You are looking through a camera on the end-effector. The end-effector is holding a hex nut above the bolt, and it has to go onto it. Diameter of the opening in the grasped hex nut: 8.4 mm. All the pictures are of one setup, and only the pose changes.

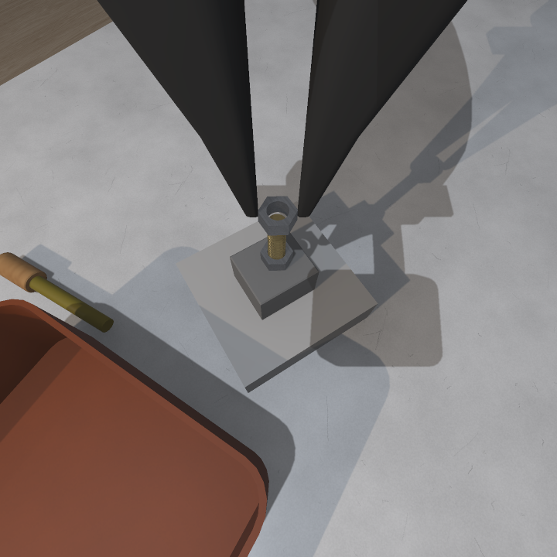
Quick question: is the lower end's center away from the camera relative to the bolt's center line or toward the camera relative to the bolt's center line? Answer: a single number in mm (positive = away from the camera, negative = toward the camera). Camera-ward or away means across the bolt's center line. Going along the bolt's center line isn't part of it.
-1.3

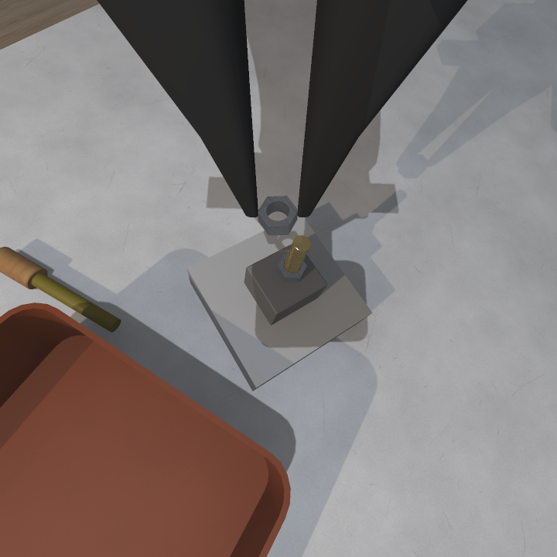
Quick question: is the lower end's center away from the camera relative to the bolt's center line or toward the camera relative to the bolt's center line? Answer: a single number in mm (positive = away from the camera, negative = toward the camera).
-4.3

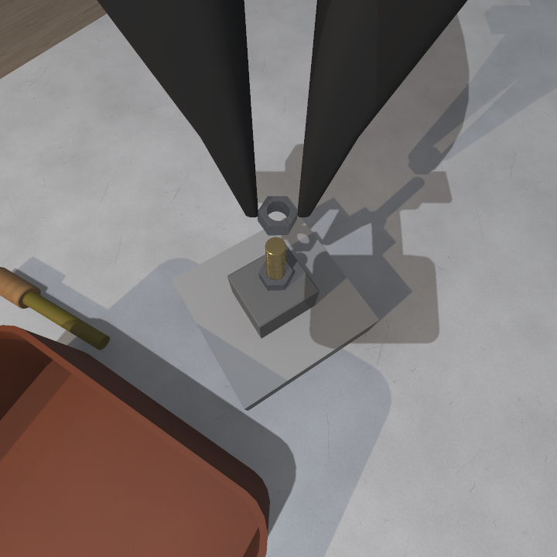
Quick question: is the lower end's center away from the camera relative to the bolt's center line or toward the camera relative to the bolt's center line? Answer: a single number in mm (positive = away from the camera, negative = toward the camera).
10.0

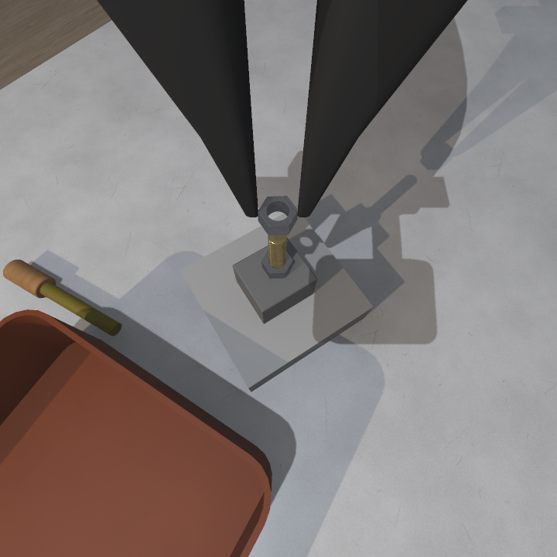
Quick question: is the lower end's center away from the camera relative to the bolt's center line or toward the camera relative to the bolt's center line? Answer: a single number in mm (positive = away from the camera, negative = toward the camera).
0.0
